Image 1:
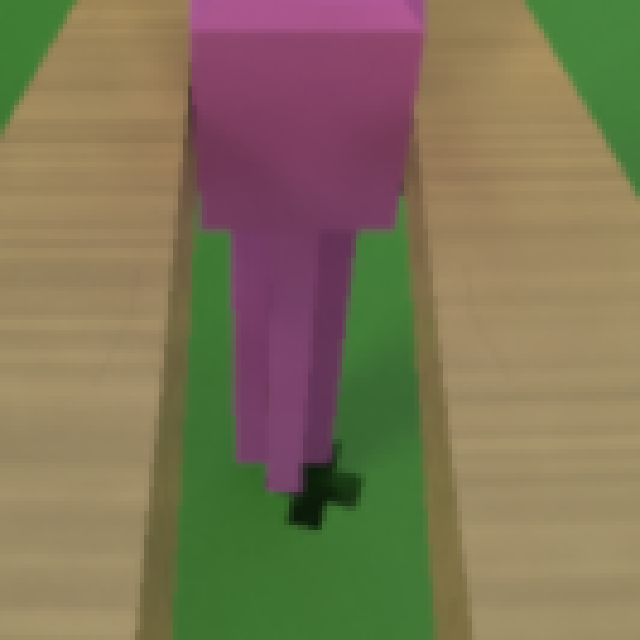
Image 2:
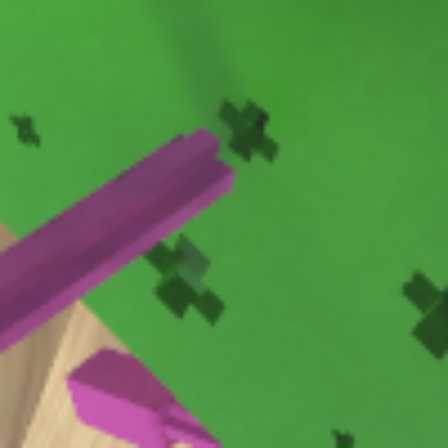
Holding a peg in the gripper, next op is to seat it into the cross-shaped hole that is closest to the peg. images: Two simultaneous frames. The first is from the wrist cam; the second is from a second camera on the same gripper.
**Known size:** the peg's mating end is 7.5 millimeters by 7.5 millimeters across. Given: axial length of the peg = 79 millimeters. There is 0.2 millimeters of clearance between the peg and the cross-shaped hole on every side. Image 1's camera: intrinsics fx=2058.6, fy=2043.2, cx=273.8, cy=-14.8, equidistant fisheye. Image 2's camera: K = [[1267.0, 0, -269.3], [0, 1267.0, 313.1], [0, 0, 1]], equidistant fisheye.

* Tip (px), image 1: (282, 447)
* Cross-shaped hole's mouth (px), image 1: (313, 482)
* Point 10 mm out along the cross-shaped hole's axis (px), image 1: (313, 447)
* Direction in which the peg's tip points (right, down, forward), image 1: [-0.01, 0.51, 0.86]
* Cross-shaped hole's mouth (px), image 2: (248, 131)
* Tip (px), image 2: (206, 160)
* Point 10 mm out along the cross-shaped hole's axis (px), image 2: (186, 177)
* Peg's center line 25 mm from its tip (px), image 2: (33, 280)
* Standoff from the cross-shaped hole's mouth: 4 mm
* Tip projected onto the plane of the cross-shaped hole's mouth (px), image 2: (233, 141)
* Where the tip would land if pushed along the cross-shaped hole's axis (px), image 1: (283, 463)
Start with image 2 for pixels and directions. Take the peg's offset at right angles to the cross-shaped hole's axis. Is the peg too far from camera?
Yes
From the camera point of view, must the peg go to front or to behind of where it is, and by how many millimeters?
To front, 3 mm
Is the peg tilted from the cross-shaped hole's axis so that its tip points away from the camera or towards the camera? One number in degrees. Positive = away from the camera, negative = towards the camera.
0.9
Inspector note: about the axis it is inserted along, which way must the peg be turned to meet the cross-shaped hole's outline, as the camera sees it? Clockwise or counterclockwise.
clockwise
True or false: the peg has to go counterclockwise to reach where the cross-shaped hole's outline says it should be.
False.
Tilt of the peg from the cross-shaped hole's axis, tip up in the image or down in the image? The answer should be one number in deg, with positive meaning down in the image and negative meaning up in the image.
1.2
